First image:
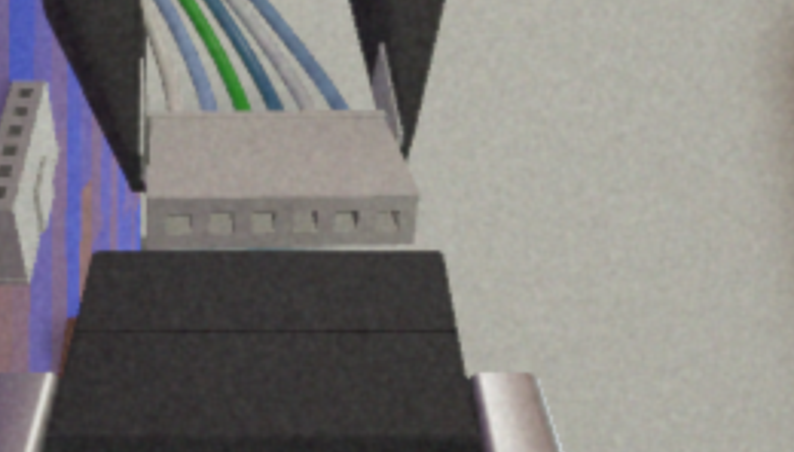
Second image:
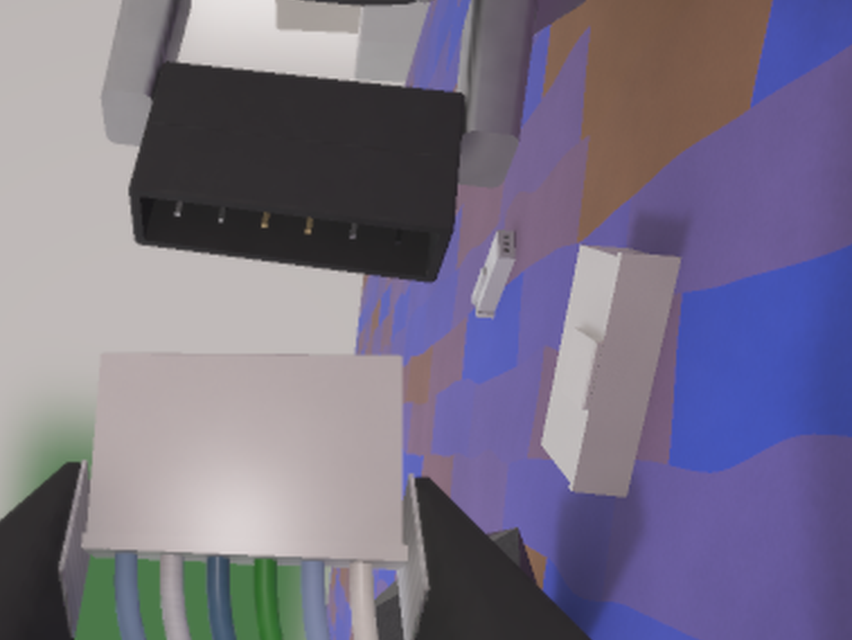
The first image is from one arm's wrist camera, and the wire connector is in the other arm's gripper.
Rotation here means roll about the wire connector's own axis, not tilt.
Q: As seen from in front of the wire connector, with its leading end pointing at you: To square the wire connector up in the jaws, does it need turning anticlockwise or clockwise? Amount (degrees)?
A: 4.1° anticlockwise
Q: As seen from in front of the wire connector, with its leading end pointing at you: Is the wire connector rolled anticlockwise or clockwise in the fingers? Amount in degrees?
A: 4.1° clockwise
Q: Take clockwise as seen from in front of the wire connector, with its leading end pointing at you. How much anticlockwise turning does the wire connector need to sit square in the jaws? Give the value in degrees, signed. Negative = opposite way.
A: +4.1
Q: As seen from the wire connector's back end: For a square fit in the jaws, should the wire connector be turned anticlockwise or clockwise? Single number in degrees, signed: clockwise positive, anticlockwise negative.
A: +4.1
